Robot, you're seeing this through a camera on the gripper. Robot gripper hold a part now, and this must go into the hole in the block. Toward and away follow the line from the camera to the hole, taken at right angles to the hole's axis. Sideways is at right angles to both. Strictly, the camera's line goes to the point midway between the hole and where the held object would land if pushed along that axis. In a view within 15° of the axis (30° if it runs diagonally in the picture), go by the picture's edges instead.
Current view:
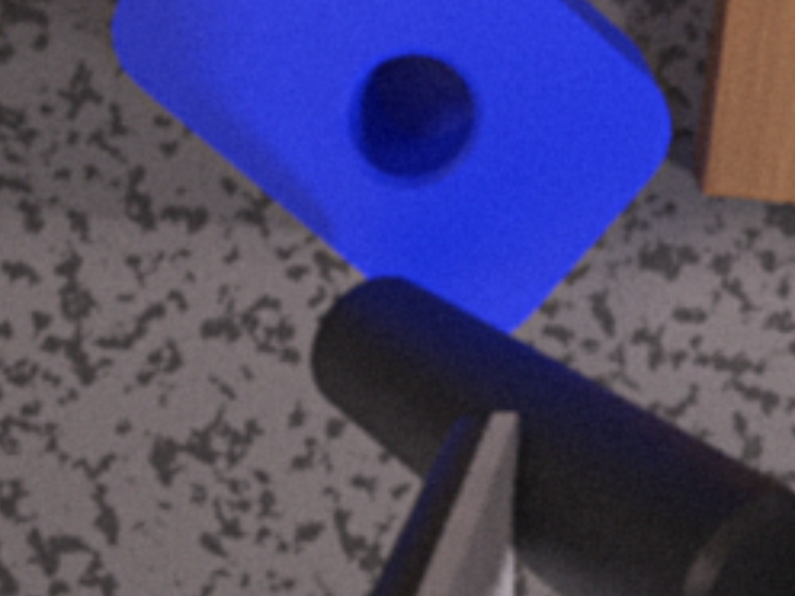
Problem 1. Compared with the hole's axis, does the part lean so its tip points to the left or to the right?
Left
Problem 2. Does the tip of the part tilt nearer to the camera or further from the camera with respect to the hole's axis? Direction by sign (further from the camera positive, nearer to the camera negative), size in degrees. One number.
15
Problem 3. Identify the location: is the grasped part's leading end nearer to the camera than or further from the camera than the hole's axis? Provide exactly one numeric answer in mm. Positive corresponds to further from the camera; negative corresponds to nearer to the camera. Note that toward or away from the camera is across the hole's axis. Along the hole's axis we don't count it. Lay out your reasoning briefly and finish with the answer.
Tip at (372, 340), hole at (410, 117)
Gap along the axis ≈ 15.7 mm
Pushed straight in, it lands at (390, 297)
Its miss has a component of 173.8 px further from the camera
Scale that way ≈ 8.02 px/mm
Offset = 173.8 / 8.02 = 21.7 mm
So: 21.7
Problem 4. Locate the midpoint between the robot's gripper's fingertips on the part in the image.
(664, 542)
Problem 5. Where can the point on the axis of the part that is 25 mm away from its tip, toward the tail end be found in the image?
(467, 405)
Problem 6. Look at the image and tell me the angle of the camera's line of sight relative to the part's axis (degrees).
28
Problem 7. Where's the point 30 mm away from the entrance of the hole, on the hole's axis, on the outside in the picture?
(377, 168)
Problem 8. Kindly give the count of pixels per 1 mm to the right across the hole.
7.8
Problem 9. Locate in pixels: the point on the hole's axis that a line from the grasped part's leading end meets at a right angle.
(394, 141)
